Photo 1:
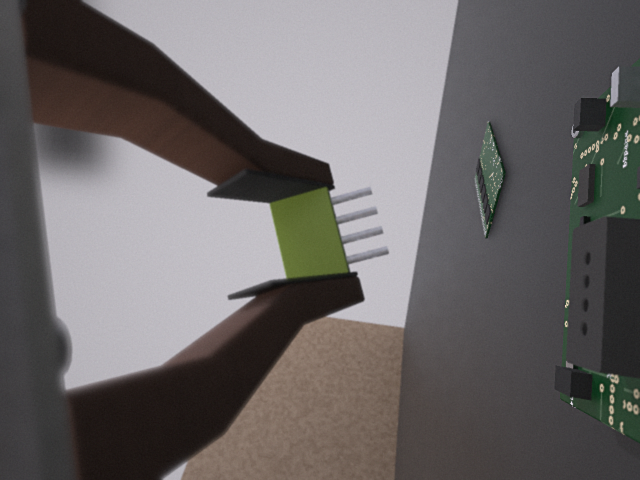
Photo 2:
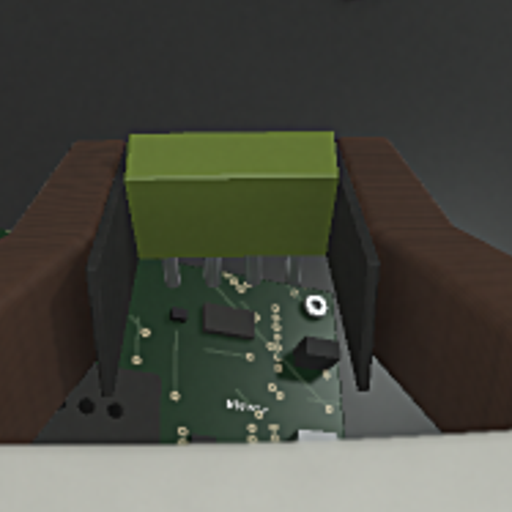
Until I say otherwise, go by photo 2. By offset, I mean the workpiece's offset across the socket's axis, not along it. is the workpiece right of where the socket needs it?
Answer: yes

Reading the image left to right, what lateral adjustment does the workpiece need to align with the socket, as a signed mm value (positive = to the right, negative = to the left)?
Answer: -12 mm

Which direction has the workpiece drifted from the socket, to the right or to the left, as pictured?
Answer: It has drifted to the right.

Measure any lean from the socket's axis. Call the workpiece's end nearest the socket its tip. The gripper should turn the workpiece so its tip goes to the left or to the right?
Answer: So the tip goes to the left.

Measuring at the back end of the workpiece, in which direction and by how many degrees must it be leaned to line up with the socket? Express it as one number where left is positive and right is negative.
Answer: -21°

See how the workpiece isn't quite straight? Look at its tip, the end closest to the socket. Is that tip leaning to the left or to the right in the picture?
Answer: Right
